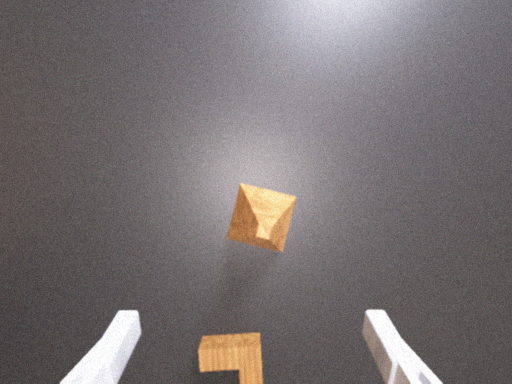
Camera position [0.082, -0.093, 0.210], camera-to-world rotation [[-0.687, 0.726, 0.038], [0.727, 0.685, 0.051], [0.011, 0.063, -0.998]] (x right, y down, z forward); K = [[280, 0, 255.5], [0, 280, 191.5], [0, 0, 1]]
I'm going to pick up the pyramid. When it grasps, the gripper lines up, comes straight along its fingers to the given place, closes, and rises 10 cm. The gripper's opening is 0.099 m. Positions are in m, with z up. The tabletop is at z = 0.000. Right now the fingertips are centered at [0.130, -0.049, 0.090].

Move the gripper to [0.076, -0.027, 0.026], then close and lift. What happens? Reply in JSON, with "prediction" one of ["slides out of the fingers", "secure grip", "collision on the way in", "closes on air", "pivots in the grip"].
{"prediction": "collision on the way in"}

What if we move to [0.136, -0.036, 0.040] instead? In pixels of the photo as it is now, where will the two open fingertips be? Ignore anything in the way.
[181, 299] and [339, 299]

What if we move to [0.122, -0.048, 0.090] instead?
[153, 309] and [376, 309]

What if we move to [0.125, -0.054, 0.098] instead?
[130, 314] and [370, 314]

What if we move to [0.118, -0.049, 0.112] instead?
[136, 330] and [409, 330]
